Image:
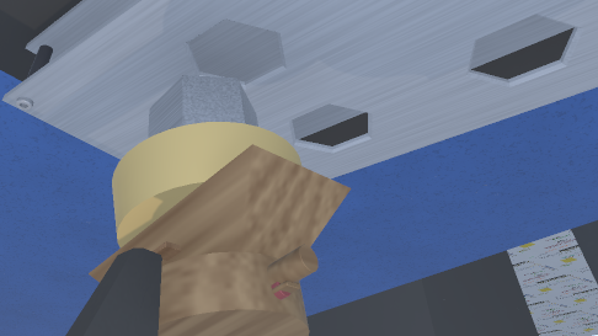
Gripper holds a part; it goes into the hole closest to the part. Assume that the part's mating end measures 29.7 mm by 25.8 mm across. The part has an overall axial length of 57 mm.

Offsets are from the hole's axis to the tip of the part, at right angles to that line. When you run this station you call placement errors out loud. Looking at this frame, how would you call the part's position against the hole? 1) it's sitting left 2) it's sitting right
1
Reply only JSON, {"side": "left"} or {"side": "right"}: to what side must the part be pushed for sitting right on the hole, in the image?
{"side": "right"}
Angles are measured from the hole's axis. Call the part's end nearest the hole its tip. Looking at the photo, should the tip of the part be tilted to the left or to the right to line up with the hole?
To the right.
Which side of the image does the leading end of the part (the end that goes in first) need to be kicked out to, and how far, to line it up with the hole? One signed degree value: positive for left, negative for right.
-6°
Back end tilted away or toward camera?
toward
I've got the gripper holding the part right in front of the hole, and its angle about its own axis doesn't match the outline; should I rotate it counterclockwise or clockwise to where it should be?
Rotate it 9° clockwise.
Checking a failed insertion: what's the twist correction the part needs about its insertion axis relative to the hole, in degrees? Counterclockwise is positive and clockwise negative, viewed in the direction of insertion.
-9°
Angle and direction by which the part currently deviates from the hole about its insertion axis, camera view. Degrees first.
9° counterclockwise
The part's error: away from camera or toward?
Away from the camera.
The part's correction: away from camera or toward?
Toward the camera.
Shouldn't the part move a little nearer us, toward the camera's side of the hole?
Yes
